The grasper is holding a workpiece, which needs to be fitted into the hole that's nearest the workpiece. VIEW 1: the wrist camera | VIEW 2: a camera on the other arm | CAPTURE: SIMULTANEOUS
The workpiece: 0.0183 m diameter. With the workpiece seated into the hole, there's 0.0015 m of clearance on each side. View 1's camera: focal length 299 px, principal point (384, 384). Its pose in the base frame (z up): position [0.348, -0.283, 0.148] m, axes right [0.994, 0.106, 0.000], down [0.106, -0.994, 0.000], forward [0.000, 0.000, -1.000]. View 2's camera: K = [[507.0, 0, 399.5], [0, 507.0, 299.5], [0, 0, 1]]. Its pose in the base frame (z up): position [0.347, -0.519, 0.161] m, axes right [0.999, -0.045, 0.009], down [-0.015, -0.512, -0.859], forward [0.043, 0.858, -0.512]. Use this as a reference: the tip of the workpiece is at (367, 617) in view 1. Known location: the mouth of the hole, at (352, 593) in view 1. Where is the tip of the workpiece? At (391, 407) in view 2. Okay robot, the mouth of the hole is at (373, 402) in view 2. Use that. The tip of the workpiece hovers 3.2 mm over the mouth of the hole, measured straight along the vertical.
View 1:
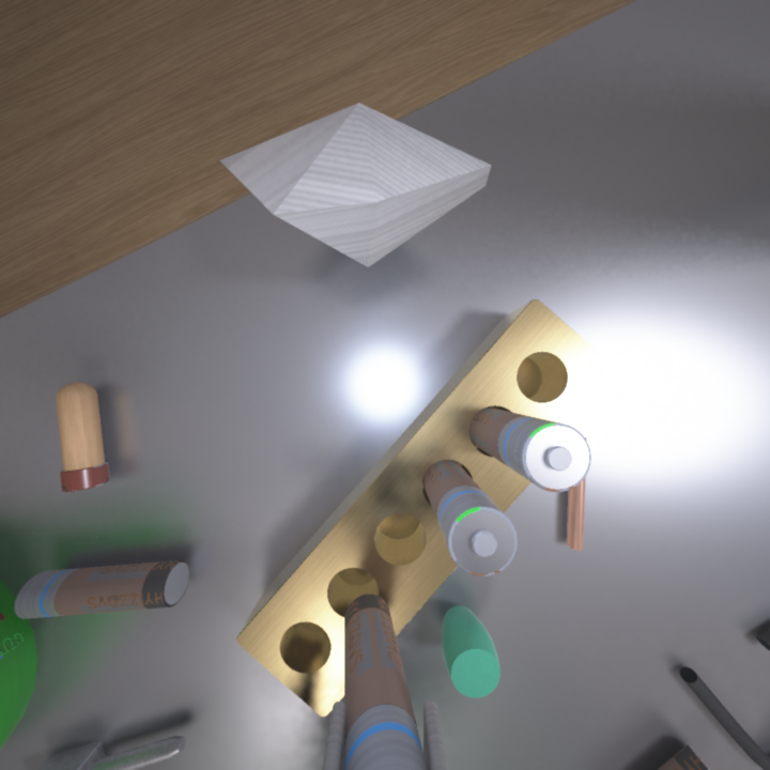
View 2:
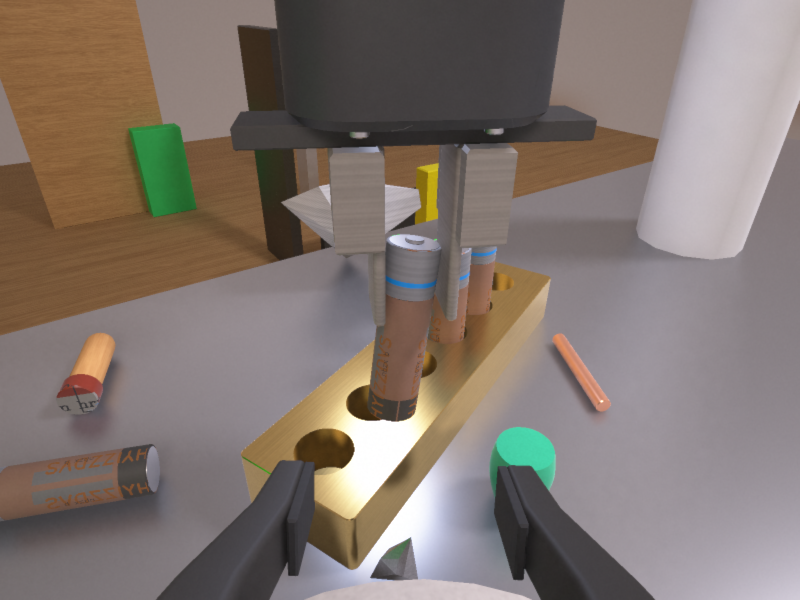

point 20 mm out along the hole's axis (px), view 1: (346, 634)
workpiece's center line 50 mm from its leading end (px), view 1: (383, 756)
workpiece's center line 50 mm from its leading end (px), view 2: (408, 284)
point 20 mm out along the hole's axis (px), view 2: (372, 361)
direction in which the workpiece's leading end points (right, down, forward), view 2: [-0.12, 0.91, 0.39]
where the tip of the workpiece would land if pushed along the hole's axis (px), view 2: (391, 413)
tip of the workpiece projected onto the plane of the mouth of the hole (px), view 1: (368, 611)

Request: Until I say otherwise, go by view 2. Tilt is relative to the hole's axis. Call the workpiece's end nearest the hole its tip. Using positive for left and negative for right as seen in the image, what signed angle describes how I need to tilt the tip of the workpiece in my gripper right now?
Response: -6.8°

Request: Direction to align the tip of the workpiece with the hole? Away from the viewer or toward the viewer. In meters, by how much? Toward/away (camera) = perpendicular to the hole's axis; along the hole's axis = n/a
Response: away, 0.0068 m

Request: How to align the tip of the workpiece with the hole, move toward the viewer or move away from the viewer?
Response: away

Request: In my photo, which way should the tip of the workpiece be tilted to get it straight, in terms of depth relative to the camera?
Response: Away from the camera

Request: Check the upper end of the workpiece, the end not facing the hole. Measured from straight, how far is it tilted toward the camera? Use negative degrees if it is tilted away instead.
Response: -7.5°

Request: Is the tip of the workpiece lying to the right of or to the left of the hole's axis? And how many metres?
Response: right, 0.0070 m

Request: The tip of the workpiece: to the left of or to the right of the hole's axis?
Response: right
